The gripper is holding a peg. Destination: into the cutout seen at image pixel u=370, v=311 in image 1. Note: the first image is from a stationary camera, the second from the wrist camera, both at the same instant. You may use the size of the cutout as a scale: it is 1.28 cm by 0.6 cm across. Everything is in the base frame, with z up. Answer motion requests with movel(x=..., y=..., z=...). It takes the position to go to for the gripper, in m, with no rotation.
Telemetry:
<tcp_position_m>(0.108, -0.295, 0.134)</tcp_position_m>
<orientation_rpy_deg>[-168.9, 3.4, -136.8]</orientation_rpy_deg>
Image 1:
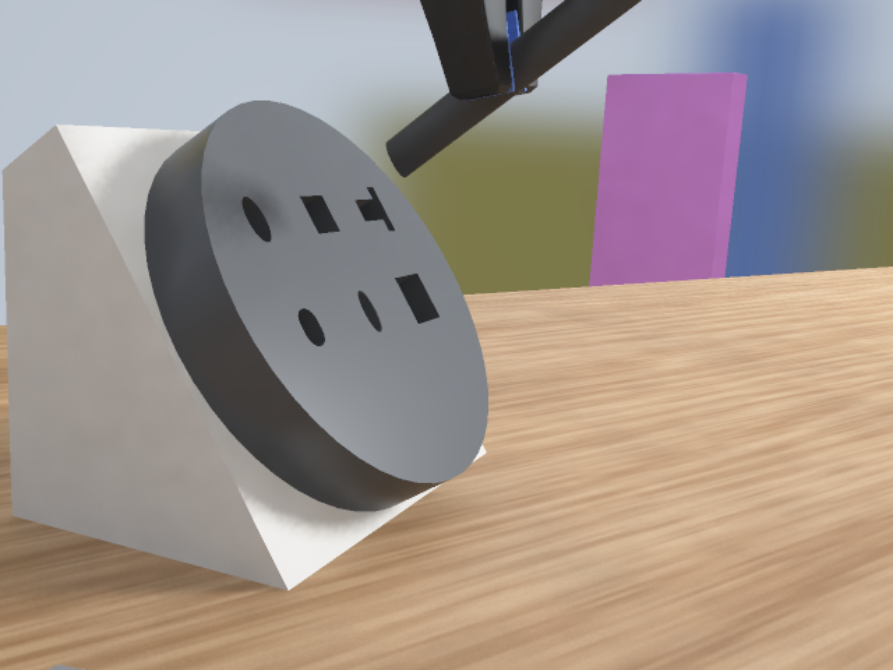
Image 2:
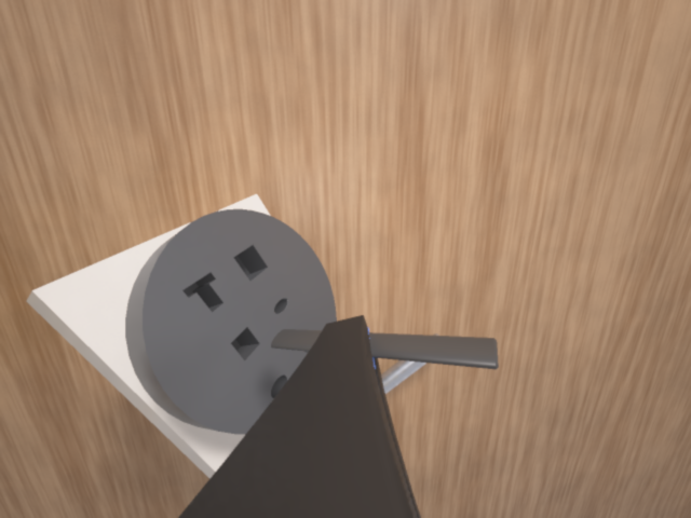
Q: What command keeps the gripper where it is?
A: movel(x=0.108, y=-0.295, z=0.134)
